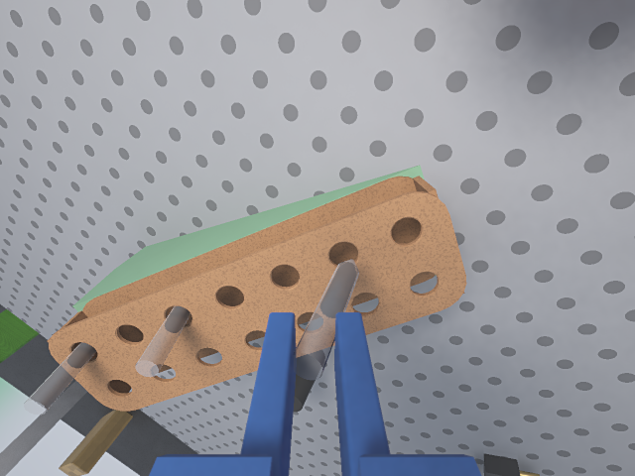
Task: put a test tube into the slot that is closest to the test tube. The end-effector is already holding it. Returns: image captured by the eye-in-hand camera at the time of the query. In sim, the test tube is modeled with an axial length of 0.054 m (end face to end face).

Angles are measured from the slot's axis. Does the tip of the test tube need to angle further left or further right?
Further left
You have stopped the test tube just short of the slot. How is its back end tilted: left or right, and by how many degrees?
Left, 18°
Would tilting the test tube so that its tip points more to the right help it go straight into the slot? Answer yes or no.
no
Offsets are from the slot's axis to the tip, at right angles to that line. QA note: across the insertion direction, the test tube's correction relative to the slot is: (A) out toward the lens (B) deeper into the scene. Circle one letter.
B
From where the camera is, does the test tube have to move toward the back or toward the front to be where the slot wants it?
back
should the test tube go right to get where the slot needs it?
no
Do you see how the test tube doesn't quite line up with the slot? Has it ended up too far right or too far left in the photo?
It's ended up too far right.
